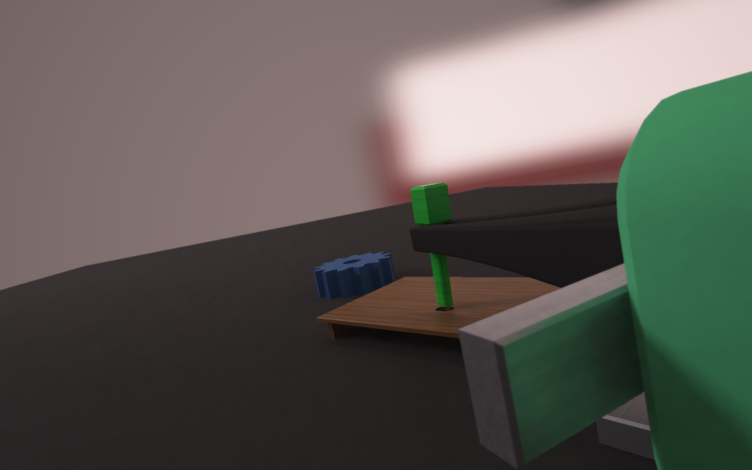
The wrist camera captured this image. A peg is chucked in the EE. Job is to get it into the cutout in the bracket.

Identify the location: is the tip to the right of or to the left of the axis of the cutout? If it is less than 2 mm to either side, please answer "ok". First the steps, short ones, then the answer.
Tip at (445, 304), cutout at (444, 308)
Gap along the axis ≈ 1.4 mm
Pushed straight in, it lands at (446, 308)
Its miss has a component of 1.6 px to the right
Scale that way ≈ 2.64 px/mm
Offset = 1.6 / 2.64 = 0.6 mm
Answer: ok
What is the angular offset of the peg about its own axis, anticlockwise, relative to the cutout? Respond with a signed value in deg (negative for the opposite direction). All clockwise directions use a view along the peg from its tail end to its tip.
-22
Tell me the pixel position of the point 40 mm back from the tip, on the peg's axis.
(430, 201)
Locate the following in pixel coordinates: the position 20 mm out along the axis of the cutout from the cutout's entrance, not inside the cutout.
(435, 258)
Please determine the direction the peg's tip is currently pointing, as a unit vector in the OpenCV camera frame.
[0.16, 0.98, 0.14]
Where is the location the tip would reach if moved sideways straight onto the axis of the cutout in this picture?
(443, 305)
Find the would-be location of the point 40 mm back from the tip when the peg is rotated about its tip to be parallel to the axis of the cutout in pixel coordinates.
(427, 201)
